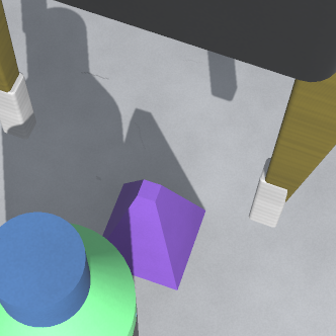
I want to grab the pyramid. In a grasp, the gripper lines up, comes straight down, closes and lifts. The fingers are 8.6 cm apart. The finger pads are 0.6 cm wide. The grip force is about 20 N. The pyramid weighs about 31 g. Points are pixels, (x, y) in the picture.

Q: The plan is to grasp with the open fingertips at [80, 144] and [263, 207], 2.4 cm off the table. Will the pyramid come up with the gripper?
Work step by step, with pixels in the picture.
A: Way in: clear.
Between the pads: nothing. They close 0.5 cm to the side of it.
Answer: No
